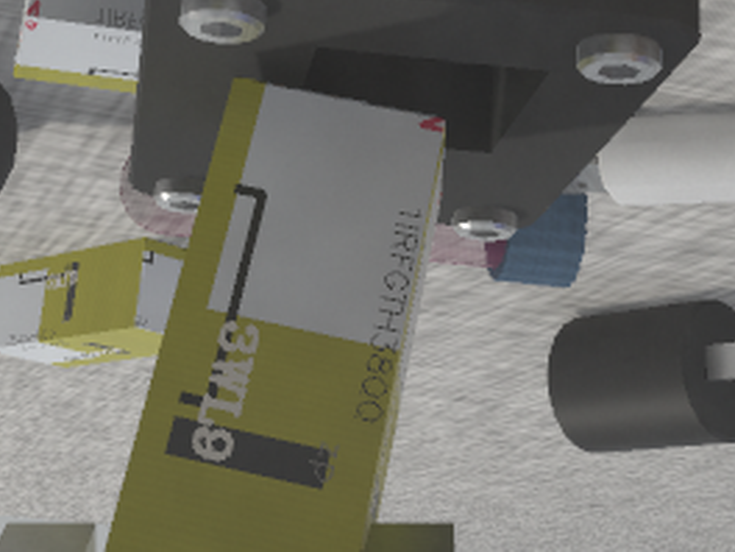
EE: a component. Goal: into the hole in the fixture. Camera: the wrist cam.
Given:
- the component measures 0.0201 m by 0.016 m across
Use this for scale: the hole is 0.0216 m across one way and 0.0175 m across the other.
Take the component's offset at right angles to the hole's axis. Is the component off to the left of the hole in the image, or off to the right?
It's off to the left.

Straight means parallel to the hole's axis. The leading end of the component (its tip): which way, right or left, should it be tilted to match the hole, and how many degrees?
Left, 9°
